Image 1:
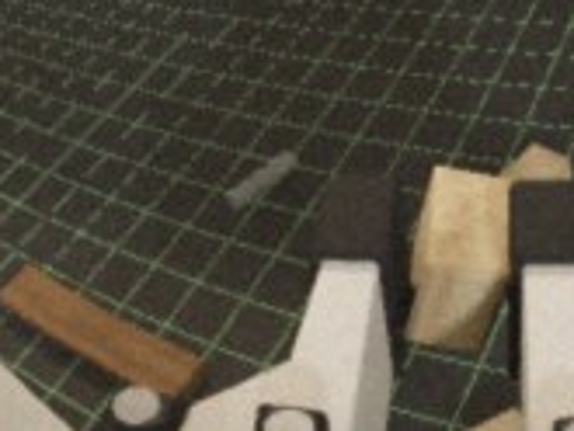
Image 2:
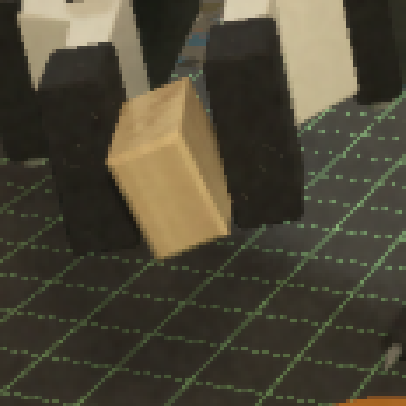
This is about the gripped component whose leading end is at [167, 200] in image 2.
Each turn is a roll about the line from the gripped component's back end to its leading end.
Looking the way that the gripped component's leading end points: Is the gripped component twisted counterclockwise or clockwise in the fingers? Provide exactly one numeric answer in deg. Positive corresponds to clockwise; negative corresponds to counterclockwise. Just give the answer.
13

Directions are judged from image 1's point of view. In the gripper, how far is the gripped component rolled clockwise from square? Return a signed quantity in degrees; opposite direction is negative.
13

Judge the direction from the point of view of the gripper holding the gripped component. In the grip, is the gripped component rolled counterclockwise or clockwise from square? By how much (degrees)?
Clockwise, 13°
